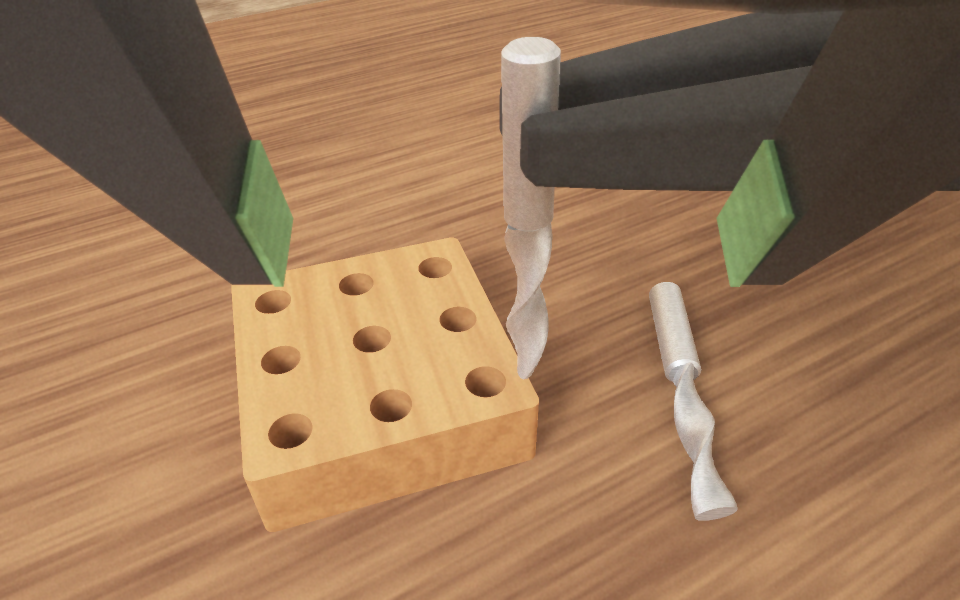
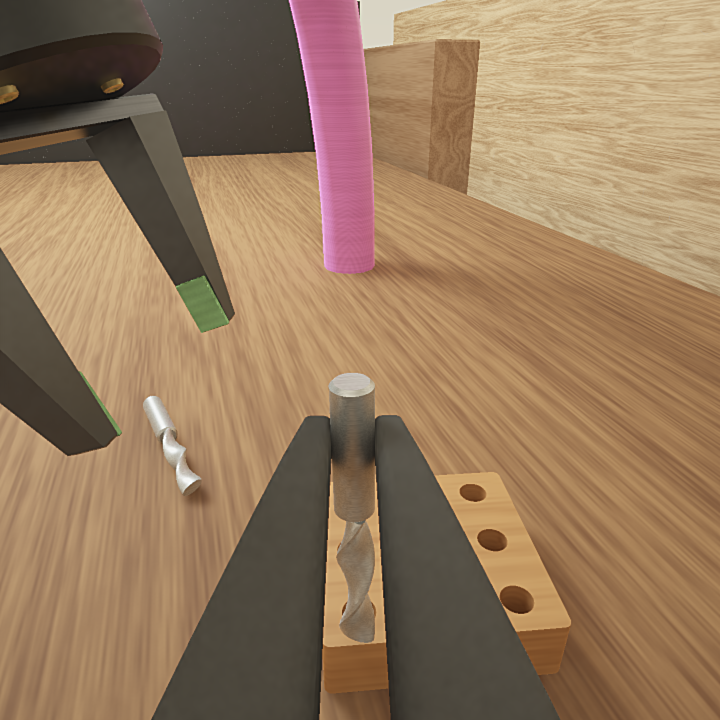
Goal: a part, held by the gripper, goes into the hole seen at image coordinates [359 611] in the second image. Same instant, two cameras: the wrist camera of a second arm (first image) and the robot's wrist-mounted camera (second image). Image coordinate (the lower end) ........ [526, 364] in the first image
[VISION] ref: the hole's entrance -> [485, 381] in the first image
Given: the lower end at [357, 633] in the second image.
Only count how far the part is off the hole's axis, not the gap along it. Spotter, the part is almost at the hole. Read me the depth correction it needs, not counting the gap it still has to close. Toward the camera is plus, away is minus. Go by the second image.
-11.1 mm
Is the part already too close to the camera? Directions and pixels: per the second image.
Yes
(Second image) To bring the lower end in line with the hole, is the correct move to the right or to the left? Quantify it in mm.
0.6 mm right
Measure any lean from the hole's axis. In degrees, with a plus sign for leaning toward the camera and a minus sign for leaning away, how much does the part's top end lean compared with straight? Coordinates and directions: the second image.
-1.6°
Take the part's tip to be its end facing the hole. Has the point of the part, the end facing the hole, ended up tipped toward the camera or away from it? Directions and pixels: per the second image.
Toward the camera
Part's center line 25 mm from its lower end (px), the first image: [527, 294]
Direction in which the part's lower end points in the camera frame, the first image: [0.05, 0.74, 0.67]
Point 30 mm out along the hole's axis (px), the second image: [359, 543]
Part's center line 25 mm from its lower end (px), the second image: [355, 572]
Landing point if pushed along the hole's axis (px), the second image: [357, 643]
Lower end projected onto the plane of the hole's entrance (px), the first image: [526, 375]
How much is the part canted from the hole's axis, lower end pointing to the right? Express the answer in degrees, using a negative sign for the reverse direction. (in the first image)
1.3
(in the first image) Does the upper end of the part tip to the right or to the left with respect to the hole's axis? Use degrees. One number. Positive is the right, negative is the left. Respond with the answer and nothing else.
-1.3
